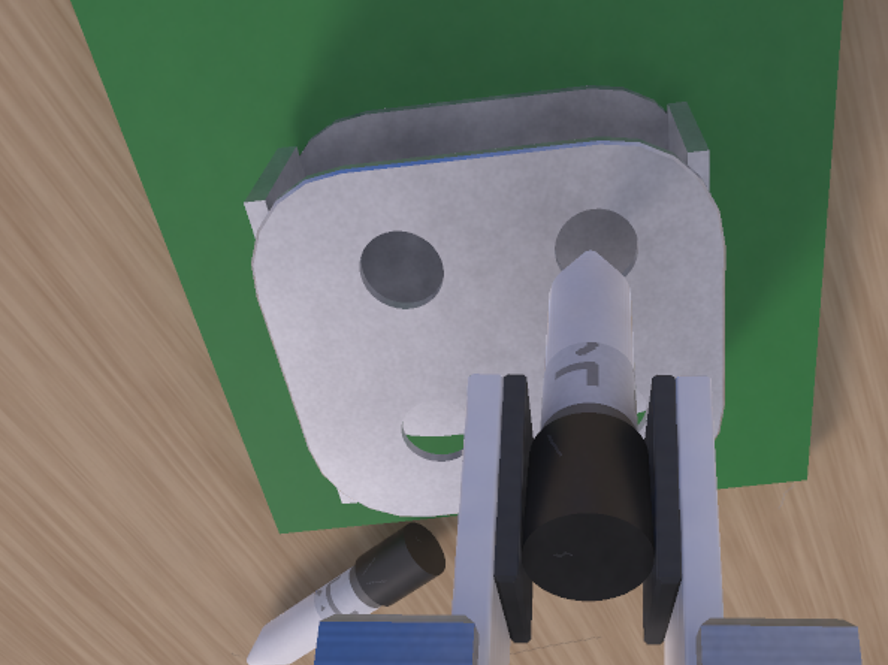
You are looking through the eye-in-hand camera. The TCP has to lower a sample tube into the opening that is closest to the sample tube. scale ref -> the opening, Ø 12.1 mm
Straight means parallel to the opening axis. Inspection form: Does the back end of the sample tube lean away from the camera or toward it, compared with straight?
The back end leans 6° away from the camera.

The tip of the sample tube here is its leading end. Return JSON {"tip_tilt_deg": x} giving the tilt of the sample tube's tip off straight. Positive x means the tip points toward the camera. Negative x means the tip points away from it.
{"tip_tilt_deg": 6}

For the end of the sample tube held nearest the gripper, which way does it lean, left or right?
left

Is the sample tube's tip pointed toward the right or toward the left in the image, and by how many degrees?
Toward the right, 4°

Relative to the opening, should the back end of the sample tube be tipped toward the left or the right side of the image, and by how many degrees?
Toward the right side, 4 degrees

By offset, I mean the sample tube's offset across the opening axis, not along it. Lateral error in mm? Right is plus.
-1.1 mm

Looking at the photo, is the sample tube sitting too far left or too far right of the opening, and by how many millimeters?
Too far left, 1.1 mm

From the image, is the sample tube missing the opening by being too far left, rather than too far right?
Yes
